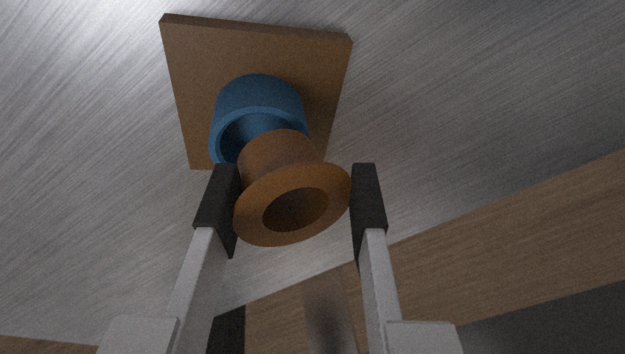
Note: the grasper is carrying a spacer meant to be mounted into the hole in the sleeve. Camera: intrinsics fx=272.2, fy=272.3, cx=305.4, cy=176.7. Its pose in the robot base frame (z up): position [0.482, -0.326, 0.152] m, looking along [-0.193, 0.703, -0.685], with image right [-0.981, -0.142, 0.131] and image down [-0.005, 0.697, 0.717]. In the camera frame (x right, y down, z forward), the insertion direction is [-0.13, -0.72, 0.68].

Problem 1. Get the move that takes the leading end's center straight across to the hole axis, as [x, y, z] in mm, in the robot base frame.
[7.3, 2.1, 0.0]
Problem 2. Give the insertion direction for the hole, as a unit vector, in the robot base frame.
[0.00, 0.00, -1.00]
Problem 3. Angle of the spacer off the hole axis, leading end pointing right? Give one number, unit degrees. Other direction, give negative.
-12
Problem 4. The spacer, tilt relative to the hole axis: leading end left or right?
Left
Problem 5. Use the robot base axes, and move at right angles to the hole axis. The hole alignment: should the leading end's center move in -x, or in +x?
+x
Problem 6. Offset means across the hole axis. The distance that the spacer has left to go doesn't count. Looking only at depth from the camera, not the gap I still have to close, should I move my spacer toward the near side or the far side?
Toward the far side.
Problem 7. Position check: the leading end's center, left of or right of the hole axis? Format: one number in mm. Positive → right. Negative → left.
7.5
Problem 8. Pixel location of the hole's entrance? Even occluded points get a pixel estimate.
[261, 150]
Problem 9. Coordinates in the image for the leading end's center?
[276, 161]
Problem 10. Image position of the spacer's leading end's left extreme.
[237, 169]
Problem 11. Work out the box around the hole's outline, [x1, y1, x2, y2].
[219, 116, 300, 178]
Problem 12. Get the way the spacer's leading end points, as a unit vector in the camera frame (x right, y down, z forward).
[-0.33, -0.70, 0.64]
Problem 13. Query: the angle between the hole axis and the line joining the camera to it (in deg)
40°
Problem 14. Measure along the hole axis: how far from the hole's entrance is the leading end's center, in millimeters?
10.4 mm
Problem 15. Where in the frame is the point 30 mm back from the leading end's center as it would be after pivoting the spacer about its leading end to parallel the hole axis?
[281, 211]
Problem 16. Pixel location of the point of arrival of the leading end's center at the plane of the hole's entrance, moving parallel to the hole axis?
[275, 147]
